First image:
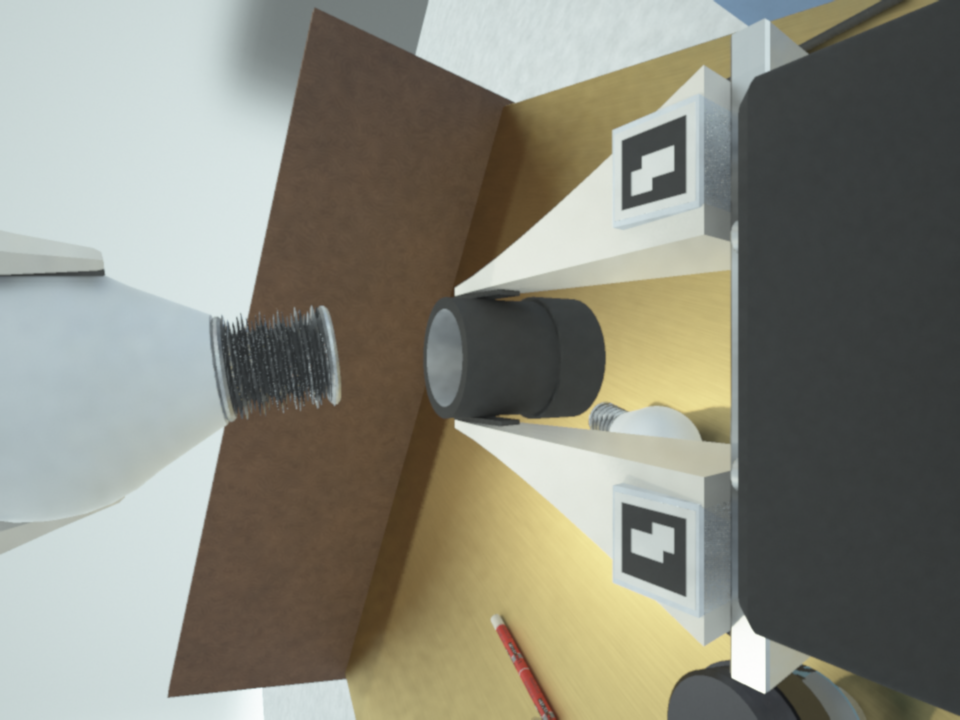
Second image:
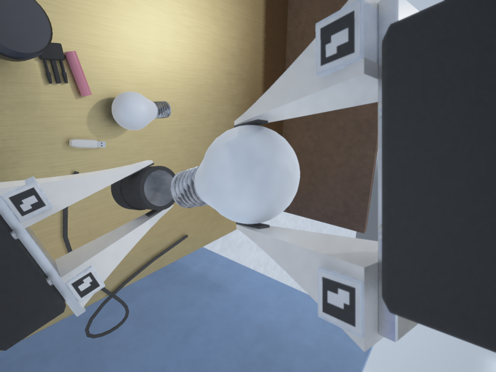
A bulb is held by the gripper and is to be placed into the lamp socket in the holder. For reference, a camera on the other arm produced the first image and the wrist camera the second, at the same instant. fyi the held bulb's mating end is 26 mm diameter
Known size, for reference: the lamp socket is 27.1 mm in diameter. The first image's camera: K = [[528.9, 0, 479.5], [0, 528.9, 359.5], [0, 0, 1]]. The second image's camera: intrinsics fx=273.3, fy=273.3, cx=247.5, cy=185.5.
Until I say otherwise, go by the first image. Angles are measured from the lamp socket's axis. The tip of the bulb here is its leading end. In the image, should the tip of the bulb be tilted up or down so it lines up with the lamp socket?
down

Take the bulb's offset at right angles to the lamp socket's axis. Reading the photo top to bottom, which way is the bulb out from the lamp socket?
Toward the top

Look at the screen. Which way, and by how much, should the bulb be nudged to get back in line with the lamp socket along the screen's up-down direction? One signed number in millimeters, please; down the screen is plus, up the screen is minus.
+0.7 mm

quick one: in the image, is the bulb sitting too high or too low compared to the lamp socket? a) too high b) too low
a

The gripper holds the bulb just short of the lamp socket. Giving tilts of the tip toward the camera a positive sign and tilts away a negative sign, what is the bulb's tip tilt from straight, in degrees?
+3.8°

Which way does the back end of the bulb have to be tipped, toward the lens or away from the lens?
Toward the lens
